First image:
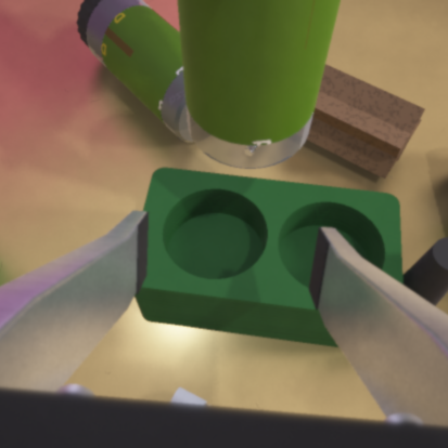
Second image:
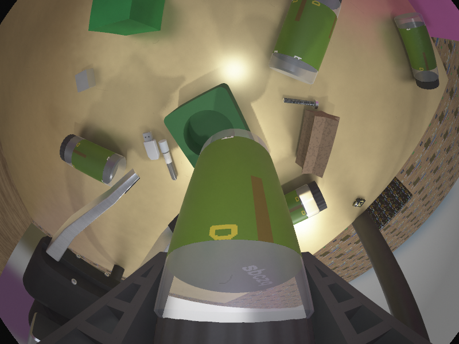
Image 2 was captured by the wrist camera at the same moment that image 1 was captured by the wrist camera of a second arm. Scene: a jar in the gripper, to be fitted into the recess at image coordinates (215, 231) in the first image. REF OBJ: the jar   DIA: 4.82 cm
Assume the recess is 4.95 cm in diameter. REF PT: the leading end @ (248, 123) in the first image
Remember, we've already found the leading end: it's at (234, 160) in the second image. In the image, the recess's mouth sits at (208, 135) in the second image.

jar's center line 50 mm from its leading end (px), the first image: (257, 5)
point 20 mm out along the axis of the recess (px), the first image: (214, 207)
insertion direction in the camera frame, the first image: [-0.01, 0.46, 0.89]
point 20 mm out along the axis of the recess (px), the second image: (205, 144)
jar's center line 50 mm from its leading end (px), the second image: (234, 215)
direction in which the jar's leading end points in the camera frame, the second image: [0.01, -0.55, 0.83]
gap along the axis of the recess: 49 mm
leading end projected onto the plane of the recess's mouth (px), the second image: (234, 134)
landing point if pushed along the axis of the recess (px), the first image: (242, 195)
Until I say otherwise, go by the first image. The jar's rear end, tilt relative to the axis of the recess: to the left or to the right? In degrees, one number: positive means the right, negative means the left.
0
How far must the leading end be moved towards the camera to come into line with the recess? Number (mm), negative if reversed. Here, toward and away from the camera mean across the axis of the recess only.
21
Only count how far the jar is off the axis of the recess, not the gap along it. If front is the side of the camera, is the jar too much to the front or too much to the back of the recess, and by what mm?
Too much to the back, 21 mm.
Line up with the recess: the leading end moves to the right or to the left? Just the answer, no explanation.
left
